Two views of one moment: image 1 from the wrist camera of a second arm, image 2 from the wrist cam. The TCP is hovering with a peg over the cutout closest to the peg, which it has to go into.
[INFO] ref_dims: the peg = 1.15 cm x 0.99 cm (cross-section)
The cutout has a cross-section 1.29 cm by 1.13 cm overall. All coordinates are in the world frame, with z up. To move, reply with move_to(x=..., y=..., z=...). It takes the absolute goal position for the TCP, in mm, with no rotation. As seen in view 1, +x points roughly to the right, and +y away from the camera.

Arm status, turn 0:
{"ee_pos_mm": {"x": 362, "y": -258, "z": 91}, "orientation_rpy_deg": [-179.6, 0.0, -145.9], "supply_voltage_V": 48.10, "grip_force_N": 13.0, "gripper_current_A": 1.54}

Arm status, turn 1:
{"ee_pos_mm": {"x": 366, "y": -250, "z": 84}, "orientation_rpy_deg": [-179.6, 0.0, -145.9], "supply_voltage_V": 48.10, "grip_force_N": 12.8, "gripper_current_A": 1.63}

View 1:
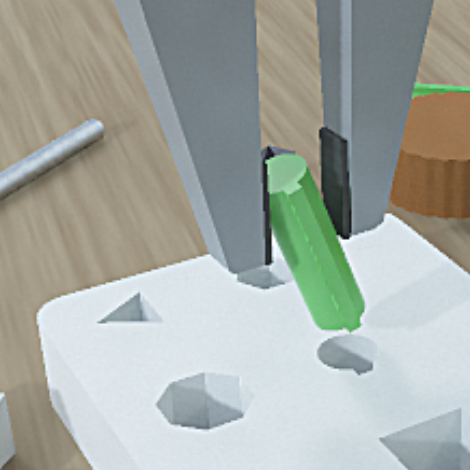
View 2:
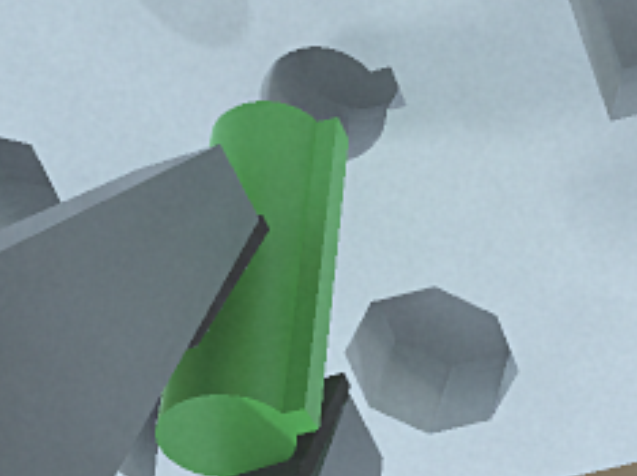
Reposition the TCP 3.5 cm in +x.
move_to(x=401, y=-250, z=84)
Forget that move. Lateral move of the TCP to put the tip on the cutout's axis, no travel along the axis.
move_to(x=368, y=-253, z=84)
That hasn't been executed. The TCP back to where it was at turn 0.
move_to(x=362, y=-258, z=91)
